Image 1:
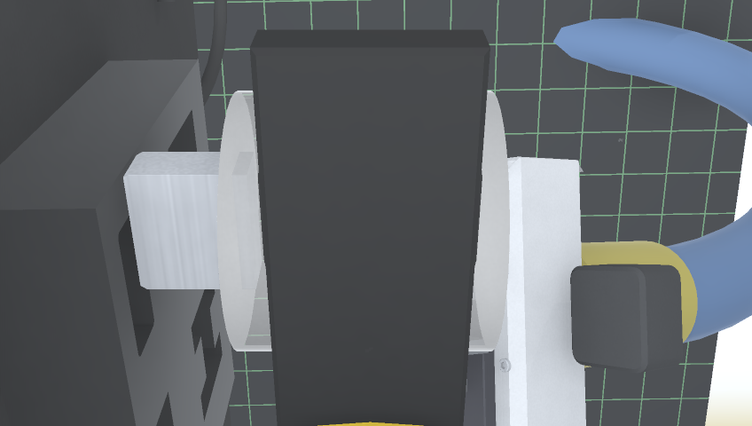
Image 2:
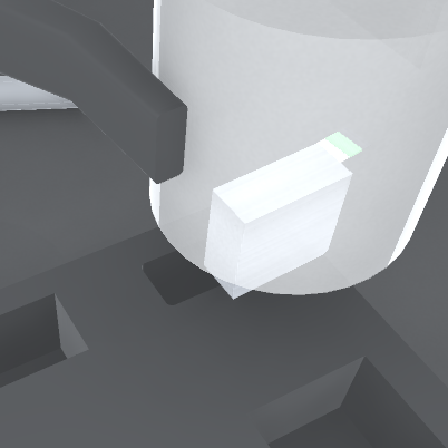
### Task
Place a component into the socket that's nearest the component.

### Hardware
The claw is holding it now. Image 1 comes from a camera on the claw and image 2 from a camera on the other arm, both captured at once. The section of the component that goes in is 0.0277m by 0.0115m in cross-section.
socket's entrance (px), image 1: [137, 282]
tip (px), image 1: [138, 221]
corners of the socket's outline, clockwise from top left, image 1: [135, 204], [154, 322], [139, 359], [117, 235]
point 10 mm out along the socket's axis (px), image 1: [183, 281]
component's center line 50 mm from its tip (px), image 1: [370, 220]
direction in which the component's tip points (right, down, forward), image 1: [-1.00, 0.00, 0.00]
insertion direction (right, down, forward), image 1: [-1.00, 0.02, 0.01]
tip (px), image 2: [265, 260]
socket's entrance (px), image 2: [209, 262]
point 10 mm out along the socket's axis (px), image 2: [214, 233]
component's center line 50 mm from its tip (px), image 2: [306, 77]
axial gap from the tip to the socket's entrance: 0.4 mm
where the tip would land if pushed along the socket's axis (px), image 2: [265, 262]
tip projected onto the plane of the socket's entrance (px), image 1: [136, 221]
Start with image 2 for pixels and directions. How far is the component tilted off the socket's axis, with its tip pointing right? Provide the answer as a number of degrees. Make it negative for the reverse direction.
1
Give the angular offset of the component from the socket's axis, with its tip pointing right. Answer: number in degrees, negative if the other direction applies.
1
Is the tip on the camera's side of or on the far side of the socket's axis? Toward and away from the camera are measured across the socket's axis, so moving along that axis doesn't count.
far side
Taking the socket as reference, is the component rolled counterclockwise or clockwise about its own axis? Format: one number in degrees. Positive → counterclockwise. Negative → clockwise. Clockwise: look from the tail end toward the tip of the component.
2
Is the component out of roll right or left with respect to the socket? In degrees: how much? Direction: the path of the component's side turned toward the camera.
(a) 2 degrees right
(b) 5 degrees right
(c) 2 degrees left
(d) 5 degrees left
a
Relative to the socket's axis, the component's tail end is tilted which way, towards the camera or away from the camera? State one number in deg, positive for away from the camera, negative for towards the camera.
-1
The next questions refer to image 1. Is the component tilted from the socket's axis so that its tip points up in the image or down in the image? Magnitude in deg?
up, 1 degree
